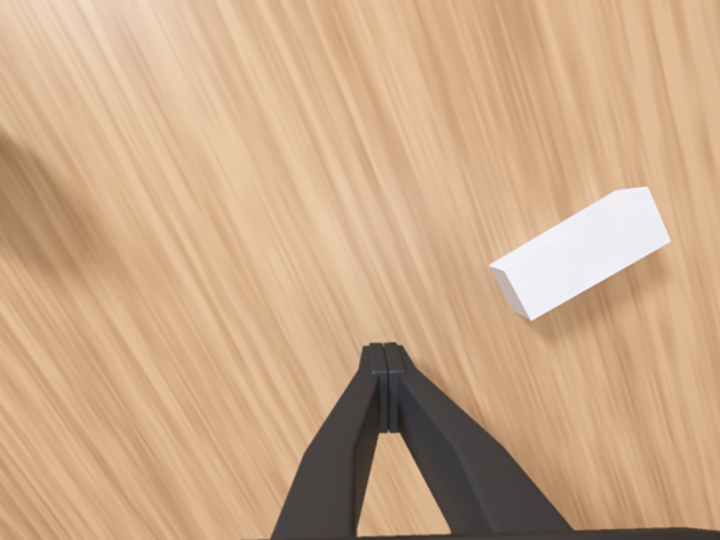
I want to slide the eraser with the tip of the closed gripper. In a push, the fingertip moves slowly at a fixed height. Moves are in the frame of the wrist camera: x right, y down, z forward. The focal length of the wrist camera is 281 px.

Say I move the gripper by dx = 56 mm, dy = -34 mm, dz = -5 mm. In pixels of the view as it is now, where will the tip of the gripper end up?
(520, 288)

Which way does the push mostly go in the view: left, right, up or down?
right

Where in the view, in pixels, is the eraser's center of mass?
(574, 254)

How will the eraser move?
It slides along with almost no turn.
